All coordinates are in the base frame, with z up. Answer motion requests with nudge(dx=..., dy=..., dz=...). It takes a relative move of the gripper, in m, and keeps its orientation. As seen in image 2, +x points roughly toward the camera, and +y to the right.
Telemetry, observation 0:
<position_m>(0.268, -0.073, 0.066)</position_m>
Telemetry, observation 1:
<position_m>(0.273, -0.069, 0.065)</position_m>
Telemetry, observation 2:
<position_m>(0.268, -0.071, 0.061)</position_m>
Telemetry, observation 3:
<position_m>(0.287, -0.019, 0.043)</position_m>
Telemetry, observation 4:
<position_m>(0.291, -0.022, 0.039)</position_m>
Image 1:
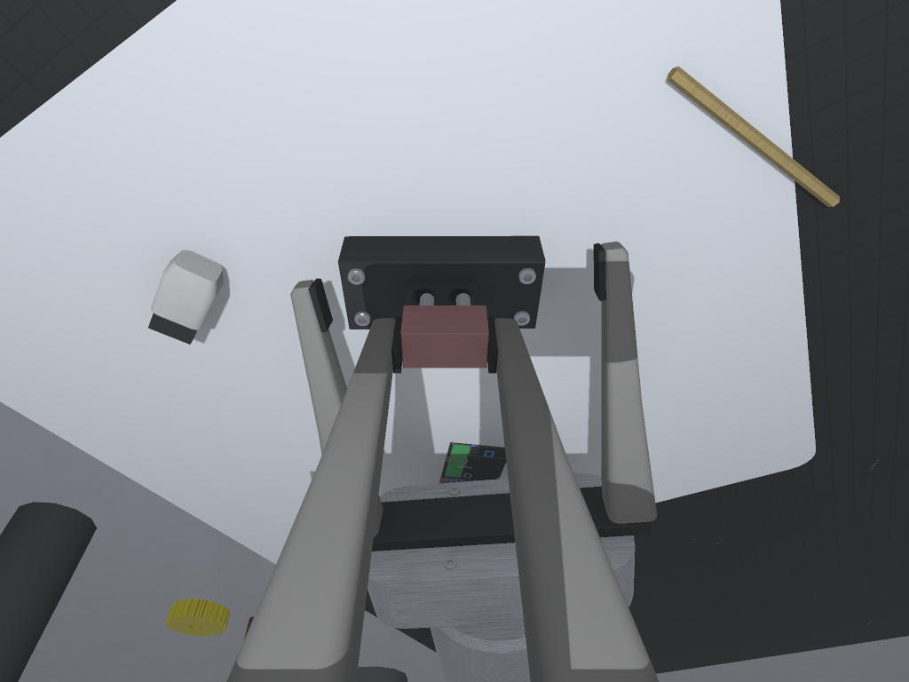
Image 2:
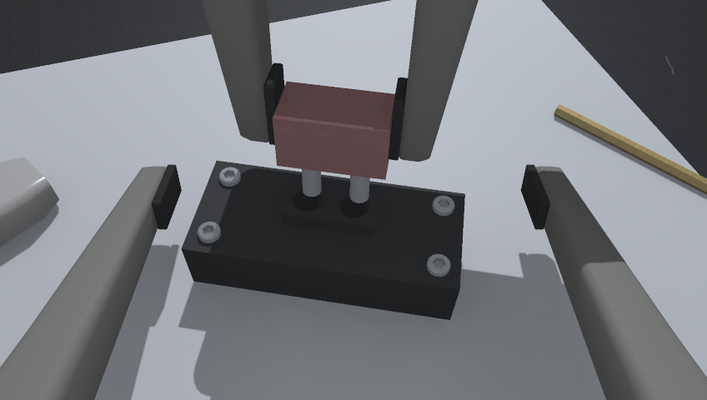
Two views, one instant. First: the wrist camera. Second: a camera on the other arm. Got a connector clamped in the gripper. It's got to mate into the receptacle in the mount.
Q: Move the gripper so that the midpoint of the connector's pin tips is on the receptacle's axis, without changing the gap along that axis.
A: nudge(dx=0.001, dy=-0.001, dz=0.000)

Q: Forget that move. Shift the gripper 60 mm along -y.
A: nudge(dx=0.000, dy=-0.060, dz=0.000)

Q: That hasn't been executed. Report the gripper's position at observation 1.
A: (0.273, -0.069, 0.065)
